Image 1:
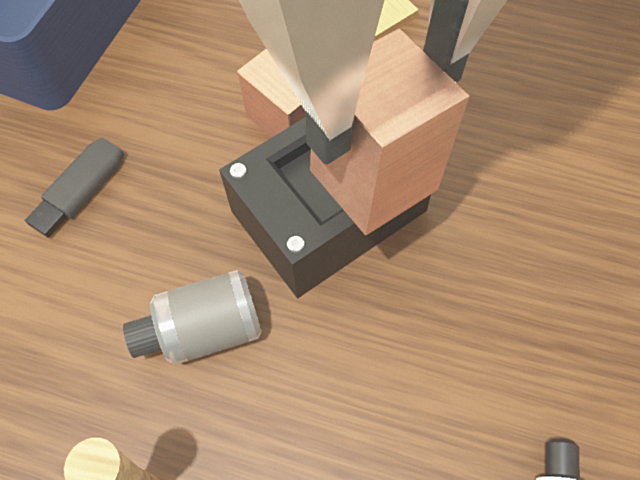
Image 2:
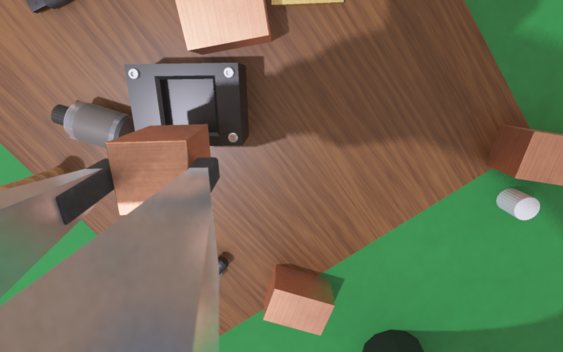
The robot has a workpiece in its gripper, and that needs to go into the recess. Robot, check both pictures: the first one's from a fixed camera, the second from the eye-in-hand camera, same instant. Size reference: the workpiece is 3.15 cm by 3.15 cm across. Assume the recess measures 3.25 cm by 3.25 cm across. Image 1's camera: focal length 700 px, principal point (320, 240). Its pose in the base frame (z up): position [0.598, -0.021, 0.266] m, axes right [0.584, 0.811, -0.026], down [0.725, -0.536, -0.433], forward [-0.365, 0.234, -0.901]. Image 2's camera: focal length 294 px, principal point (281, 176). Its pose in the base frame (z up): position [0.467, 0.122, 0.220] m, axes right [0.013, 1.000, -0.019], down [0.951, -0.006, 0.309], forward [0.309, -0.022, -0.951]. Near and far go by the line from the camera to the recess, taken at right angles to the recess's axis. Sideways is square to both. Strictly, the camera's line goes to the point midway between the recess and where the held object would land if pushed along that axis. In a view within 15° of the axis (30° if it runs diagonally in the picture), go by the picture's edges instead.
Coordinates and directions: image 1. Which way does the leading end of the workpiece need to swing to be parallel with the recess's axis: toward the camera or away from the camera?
away

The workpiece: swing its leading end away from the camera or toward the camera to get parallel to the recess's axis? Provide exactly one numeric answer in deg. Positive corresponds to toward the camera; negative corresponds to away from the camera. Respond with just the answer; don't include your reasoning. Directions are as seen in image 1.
-3.1

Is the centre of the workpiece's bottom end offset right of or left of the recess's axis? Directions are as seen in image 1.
right

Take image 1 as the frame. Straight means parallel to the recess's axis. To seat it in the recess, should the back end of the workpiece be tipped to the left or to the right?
left

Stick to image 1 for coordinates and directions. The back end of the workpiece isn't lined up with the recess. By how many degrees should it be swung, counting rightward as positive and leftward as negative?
-3.3°

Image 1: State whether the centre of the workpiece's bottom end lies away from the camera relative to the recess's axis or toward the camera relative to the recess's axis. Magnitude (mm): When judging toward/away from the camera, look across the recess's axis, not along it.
toward, 18 mm

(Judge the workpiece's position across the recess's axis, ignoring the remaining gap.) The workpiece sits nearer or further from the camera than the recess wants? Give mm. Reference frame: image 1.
Nearer, 18 mm.

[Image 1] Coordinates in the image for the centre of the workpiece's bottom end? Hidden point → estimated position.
(373, 180)

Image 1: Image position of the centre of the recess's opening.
(331, 167)

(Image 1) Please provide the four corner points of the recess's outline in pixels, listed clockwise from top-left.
(272, 159), (340, 118), (390, 174), (321, 219)

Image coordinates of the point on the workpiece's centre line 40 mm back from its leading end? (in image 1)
(387, 105)

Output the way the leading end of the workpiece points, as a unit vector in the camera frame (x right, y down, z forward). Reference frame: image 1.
[-0.03, 0.48, 0.88]

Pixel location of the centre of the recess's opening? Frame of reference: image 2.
(187, 106)

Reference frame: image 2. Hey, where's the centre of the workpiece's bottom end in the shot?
(182, 152)

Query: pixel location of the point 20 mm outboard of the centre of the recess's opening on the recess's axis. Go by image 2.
(176, 110)

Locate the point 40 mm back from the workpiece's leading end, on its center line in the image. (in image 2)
(159, 172)

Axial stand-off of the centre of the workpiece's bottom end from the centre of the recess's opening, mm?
21 mm

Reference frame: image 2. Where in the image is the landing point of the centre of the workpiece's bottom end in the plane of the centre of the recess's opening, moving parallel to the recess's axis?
(193, 144)

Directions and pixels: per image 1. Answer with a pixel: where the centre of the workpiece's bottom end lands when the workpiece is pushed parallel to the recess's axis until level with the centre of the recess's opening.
(371, 209)

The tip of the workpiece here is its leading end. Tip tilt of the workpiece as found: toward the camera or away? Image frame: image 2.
As found, the tip is tilted 4.3° away from the camera.

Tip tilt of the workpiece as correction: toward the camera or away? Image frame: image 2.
As correction, the tip should be tilted 4.3° toward the camera.
